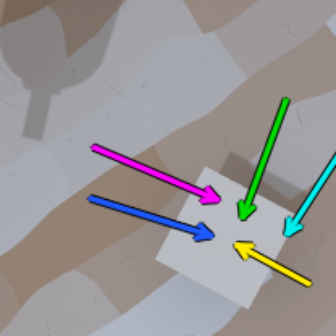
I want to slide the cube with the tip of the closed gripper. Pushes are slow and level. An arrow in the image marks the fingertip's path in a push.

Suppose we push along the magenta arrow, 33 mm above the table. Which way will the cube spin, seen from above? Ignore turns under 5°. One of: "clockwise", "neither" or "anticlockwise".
clockwise

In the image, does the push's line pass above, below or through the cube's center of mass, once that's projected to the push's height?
Above it

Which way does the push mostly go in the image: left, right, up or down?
right

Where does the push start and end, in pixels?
From (94, 147) to (217, 199)
